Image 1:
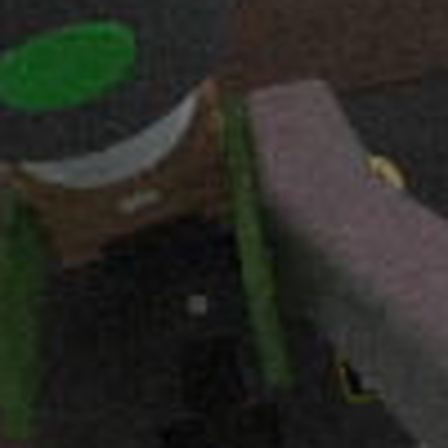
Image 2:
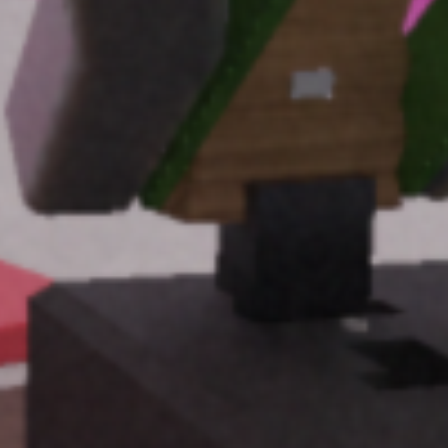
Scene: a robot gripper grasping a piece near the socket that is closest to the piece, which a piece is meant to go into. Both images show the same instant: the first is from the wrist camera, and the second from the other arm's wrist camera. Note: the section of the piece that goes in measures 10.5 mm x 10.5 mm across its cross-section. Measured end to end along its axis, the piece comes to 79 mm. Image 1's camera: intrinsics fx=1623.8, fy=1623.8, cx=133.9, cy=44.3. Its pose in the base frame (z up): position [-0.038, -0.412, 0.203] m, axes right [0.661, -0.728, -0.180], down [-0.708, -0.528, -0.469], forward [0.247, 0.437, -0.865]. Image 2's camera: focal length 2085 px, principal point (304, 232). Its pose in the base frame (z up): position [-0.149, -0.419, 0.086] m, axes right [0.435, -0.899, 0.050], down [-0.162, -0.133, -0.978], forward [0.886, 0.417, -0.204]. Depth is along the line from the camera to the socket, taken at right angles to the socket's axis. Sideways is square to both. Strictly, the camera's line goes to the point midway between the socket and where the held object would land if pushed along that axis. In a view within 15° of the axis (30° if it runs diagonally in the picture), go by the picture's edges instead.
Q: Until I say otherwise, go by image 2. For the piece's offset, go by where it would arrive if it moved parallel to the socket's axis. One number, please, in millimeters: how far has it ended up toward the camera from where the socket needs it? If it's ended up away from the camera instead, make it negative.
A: +1.7 mm
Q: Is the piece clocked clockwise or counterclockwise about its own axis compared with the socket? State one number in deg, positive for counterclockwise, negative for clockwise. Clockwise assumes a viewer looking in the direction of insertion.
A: +8
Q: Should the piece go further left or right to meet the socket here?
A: right
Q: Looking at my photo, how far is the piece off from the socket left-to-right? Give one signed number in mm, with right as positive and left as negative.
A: -2.3 mm
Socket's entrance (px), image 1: (184, 226)
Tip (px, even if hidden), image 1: (158, 236)
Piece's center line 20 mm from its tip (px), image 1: (122, 157)
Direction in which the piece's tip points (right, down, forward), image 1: [0.18, 0.47, 0.86]
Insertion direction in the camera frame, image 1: [0.18, 0.47, 0.86]
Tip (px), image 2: (275, 301)
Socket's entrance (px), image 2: (304, 300)
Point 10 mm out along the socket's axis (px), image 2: (311, 173)
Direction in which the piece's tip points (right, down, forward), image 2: [-0.05, 0.98, 0.20]
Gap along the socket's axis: 0.2 mm
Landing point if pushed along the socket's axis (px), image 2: (274, 303)
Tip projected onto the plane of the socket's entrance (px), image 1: (159, 237)
